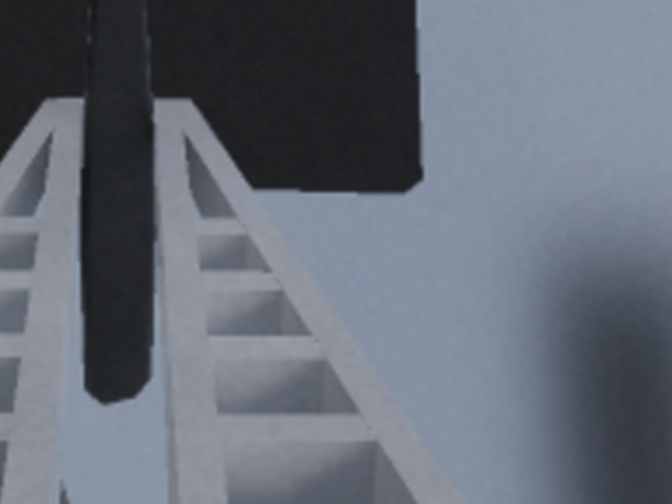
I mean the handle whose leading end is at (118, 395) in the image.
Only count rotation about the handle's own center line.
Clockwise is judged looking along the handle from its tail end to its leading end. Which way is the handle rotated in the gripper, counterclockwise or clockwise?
Counterclockwise
